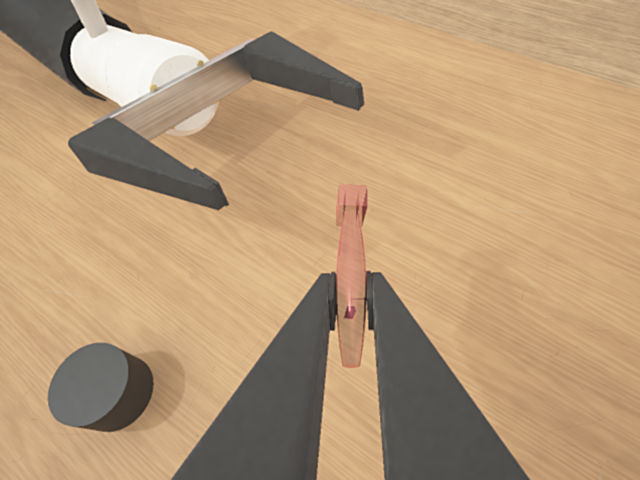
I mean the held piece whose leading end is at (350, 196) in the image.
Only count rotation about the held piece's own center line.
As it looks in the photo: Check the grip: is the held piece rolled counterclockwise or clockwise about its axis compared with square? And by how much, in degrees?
clockwise, 7°
